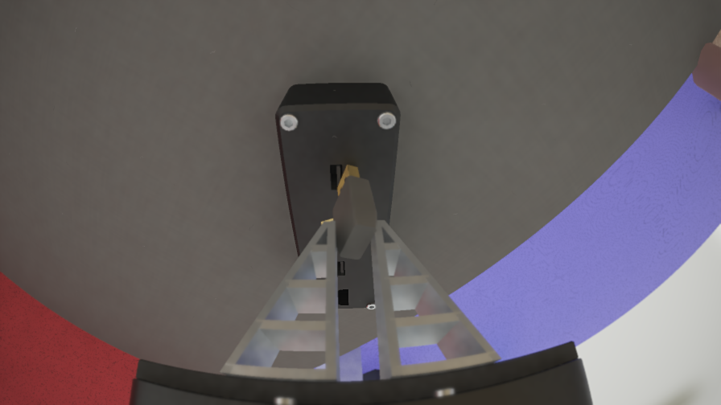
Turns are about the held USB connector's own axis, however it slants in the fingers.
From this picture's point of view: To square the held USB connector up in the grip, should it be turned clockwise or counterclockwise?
Counterclockwise
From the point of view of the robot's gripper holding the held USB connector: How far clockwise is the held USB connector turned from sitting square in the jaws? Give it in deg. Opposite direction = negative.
21
